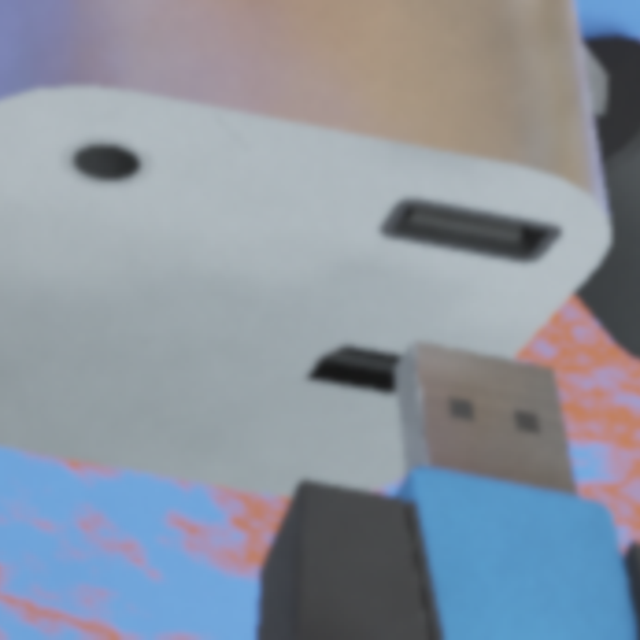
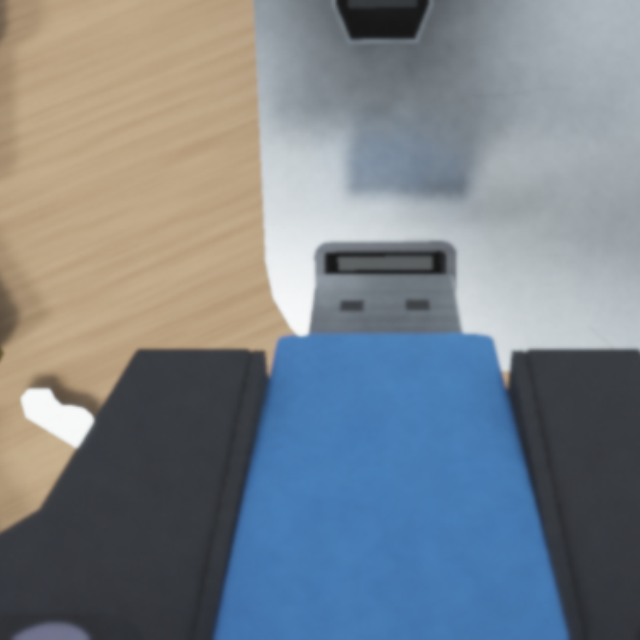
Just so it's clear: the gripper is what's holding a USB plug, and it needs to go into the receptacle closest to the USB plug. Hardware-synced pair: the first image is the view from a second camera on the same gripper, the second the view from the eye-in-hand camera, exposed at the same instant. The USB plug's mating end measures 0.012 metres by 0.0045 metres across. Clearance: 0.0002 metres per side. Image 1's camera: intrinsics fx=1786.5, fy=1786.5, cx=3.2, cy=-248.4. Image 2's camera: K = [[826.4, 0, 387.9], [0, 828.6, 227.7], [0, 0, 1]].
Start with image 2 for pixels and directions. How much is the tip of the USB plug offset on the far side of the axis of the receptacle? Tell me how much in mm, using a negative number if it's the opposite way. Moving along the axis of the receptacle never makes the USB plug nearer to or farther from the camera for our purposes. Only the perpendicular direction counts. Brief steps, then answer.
Image 2: tip at (384,296), receptacle at (385,274)
Image 1: tip at (473,367), receptacle at (469,230)
Let g be the gap along the axis, d the offset away from image 2's camera, and s the offset to the right in image 2
s ≈ -0.1 mm
In image 2 it looks 1.9 mm out along the axis: 0.32 g + 0.95 d = 1.9
In image 1 it looks 10.6 mm out along the axis: 0.87 g - 0.45 d - 0.21 s = 10.6
Solving: g = 11.2 mm, d = -1.8 mm
Final answer: -1.8

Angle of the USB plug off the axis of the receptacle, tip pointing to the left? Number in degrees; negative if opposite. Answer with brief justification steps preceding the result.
Tip at (384,296)
30 mm back along its center line: (388,559)
If it were straight, that would be at (381,492)
The difference has a component of 8.3 px to the right
At about 18.61 px/mm, that's 8.3 / 18.61 = 0.4 mm
Its rear end leans asin(0.4 / 30) = 1° that way, so its tip points to the left
Final answer: +1

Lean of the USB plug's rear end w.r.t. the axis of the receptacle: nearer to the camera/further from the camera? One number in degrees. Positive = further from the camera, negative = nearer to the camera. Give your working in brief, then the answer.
Tip at (384,296)
30 mm back along its center line: (388,559)
If it were straight, that would be at (381,492)
The difference has a component of 69.7 px further from the camera
At about 16.2 px/mm, that's 69.7 / 16.2 = 4.3 mm
Its rear end leans asin(4.3 / 30) = 8° that way, so its tip points nearer to the camera
Final answer: +8
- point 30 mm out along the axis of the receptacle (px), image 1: (504,601)
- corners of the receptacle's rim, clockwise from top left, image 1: (409,203), (551,230), (528,257), (389,231)
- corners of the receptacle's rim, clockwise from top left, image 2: (323,251), (446,250), (446,296), (325,297)
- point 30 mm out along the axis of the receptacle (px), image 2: (383,418)
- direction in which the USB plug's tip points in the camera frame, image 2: [-0.01, -0.40, 0.92]
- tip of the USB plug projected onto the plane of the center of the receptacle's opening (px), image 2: (384,257)
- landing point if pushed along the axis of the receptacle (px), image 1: (462,241)

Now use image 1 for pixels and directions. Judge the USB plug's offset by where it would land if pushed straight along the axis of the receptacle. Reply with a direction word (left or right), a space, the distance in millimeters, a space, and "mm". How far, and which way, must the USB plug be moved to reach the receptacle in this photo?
right 0.7 mm

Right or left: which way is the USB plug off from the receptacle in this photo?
It's off to the left.
